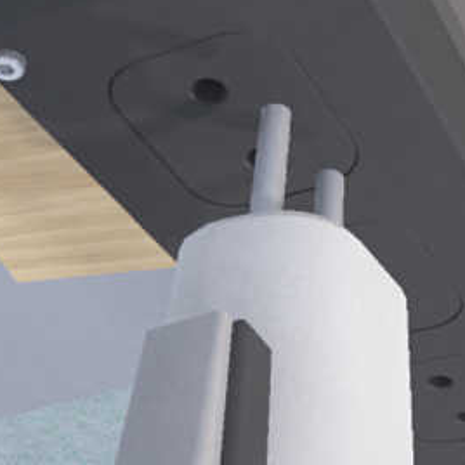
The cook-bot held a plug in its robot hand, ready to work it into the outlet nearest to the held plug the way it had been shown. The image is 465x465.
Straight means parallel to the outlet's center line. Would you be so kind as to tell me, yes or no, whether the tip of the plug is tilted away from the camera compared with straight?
No
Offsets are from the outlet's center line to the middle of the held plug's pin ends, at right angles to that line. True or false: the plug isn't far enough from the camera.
True
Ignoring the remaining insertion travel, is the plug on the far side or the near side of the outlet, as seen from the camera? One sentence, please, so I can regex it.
It is on the near side.
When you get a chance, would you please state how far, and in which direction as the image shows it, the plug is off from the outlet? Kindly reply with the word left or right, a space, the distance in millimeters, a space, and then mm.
right 11.0 mm
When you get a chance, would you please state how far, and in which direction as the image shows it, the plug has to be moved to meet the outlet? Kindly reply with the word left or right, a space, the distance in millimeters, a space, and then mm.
left 11.0 mm
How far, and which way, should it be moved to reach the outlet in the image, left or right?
11.0 mm left
